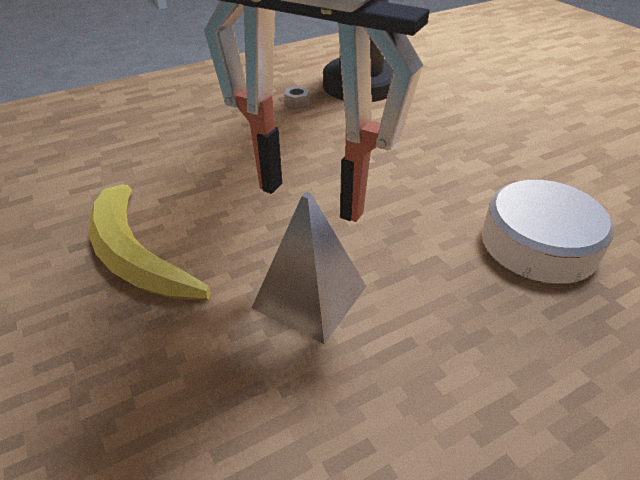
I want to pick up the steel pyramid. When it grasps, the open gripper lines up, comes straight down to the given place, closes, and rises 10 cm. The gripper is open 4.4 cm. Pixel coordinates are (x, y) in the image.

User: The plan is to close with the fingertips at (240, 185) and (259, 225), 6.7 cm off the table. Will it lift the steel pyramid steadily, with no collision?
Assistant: No.
